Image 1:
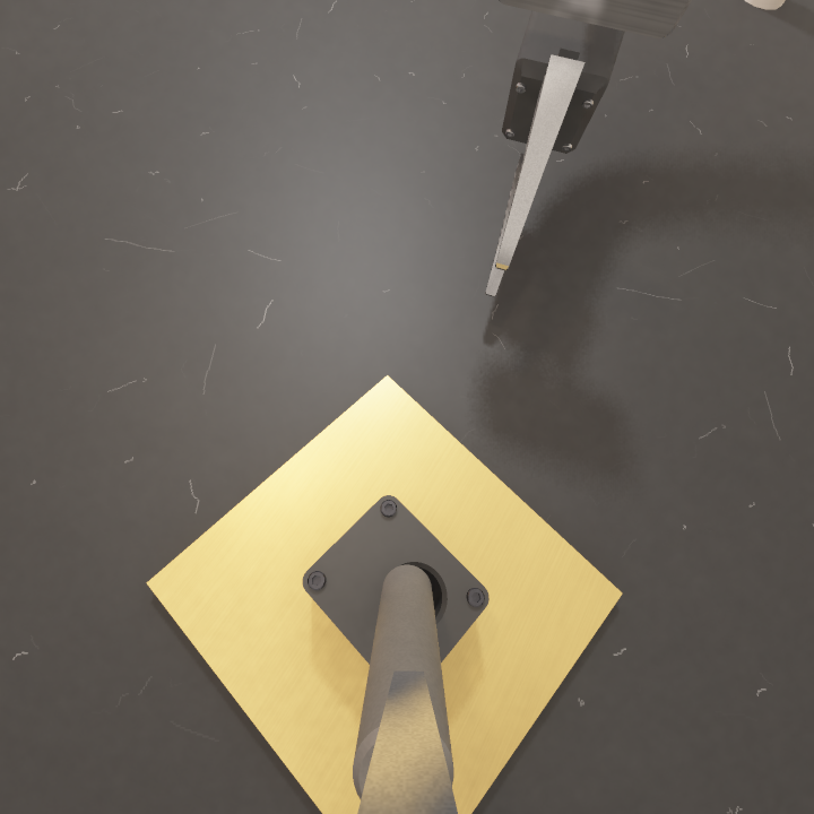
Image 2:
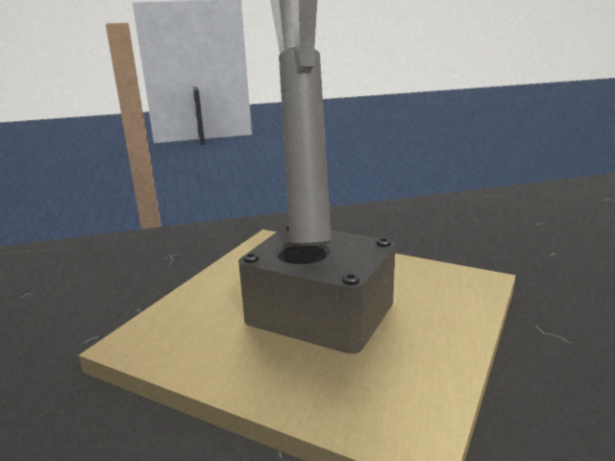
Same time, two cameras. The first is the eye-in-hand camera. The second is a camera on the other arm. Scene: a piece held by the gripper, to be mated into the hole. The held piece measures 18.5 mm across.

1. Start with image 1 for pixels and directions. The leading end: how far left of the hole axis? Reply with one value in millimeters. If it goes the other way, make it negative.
+3.2
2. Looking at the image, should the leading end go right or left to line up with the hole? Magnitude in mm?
3.2 mm right
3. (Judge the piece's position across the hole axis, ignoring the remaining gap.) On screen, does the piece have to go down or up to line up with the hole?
Down
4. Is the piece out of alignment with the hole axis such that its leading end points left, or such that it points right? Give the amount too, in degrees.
5° right
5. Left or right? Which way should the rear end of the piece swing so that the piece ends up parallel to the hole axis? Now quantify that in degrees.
5° right
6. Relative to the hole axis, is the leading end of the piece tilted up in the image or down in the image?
up
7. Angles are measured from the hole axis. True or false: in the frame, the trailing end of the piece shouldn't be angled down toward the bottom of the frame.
True
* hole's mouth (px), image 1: (414, 596)
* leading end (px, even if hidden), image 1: (407, 588)
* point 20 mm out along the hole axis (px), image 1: (420, 598)
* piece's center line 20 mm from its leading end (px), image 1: (406, 612)
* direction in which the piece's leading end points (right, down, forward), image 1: [0.01, 0.02, 1.00]
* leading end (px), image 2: (310, 244)
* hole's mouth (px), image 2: (302, 251)
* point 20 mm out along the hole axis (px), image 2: (300, 210)
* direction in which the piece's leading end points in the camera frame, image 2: [0.06, 1.00, 0.03]
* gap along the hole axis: 4.4 mm
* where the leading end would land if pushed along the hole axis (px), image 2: (311, 253)
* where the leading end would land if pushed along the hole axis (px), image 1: (406, 588)
